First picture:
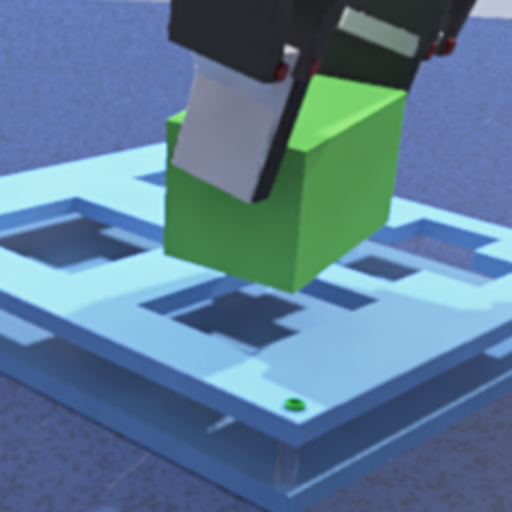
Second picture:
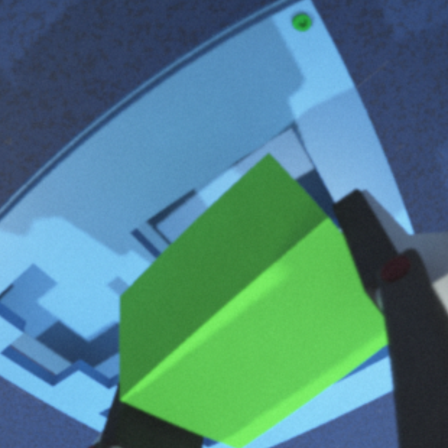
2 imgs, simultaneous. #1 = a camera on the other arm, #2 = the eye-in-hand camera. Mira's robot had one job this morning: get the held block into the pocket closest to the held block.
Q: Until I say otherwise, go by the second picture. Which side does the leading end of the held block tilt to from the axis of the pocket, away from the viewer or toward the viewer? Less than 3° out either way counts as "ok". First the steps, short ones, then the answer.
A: Leading end at (237, 267)
30 mm back along its center line: (264, 336)
If it were straight, that would be at (255, 344)
The difference has a component of 5.3 px toward the viewer
At about 2.74 px/mm, that's 5.3 / 2.74 = 1.9 mm
Its back end leans asin(1.9 / 30) = 4° that way, so its leading end points away from the viewer
Answer: away
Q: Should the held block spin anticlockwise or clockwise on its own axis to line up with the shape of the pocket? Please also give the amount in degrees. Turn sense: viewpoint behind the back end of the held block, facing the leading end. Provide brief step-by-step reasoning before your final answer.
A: Across its leading end, its midline runs from (170, 328) to (313, 201)
Matched to the pocket, that would run from (160, 320) to (321, 212)
So it's rolled about 9° anticlockwise
Answer: clockwise, 9°
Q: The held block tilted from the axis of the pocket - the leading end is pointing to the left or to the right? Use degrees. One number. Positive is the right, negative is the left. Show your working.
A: Leading end at (237, 267)
30 mm back along its center line: (264, 336)
If it were straight, that would be at (255, 344)
The difference has a component of 10.3 px to the right
At about 4.2 px/mm, that's 10.3 / 4.2 = 2.5 mm
Its back end leans asin(2.5 / 30) = 5° that way, so its leading end points to the left
Answer: -5
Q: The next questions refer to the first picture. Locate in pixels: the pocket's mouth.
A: (259, 302)
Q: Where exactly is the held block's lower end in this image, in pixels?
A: (279, 238)
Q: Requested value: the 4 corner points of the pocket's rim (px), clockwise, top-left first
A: (135, 304), (266, 261), (380, 300), (251, 353)
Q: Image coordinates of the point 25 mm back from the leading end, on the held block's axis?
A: (286, 154)
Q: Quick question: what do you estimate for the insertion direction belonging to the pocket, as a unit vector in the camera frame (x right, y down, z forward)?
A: [-0.04, 0.91, 0.41]
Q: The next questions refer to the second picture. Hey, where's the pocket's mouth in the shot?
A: (243, 226)
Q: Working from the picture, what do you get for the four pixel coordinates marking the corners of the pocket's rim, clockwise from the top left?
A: (129, 232), (293, 127), (347, 225), (204, 306)
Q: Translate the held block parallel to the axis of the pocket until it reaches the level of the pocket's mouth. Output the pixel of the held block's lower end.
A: (229, 233)
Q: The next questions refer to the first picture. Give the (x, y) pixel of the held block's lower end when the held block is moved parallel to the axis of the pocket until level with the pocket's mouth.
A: (272, 299)
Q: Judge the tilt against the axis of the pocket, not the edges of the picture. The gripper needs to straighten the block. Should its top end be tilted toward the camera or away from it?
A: away
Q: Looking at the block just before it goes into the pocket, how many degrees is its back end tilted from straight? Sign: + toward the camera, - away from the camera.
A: +6°
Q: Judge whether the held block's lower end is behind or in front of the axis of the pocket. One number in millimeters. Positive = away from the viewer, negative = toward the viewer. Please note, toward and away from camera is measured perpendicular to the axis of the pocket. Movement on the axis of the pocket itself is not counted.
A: 3.8
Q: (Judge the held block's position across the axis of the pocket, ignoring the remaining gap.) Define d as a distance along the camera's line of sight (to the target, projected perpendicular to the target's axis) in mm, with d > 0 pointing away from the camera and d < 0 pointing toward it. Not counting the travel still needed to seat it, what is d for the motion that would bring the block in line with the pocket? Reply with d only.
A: -3.8
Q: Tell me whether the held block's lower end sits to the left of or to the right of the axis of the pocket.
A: right
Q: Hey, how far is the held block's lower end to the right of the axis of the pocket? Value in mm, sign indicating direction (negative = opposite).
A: 3.4
